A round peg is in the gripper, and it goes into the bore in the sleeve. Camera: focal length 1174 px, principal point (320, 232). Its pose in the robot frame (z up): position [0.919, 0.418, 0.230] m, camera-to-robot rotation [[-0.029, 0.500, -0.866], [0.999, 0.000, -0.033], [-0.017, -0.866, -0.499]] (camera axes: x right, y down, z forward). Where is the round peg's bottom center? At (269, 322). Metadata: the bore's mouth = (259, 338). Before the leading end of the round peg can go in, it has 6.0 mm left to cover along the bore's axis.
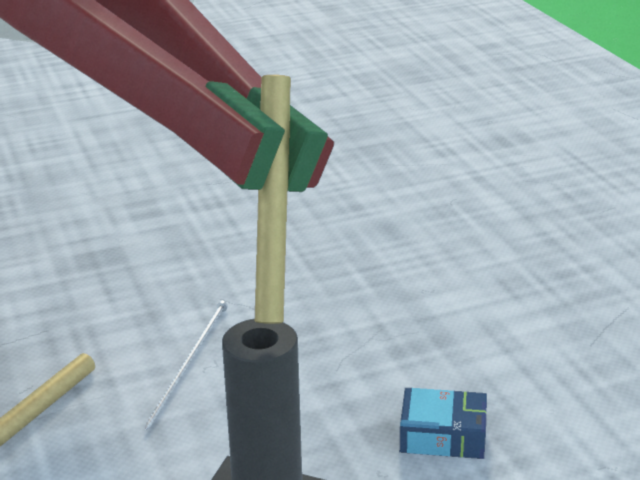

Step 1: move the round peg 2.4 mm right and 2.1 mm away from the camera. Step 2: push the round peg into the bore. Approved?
Not yet. That move goes the wrong way. Swing the round peg's rear end 4.5 deg left and 28.9 deg toward the camera, pivoting on its bottom. Shift the round peg 2.4 mm left and 2.1 mm away from the camera. Then push it straight in.

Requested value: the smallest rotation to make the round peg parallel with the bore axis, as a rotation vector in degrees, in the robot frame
[2, 29, 0]

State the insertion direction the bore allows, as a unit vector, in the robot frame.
[0.00, 0.00, -1.00]

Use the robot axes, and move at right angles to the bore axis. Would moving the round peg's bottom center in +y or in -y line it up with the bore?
-y

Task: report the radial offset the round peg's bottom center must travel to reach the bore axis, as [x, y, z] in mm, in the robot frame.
[-1.9, -2.6, 0.0]

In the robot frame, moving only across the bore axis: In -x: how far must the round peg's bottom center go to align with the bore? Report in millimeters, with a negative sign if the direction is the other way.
1.9

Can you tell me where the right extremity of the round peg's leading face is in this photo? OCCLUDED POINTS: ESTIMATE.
(283, 322)

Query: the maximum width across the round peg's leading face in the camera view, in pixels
29 px

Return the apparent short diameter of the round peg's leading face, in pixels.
3 px

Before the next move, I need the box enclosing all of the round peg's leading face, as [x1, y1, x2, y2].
[254, 320, 283, 323]

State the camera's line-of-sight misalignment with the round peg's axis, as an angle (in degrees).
84.7 deg

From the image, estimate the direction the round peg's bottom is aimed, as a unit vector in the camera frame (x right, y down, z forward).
[-0.03, 1.00, 0.01]

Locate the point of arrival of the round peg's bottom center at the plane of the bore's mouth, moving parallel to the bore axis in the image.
(269, 343)
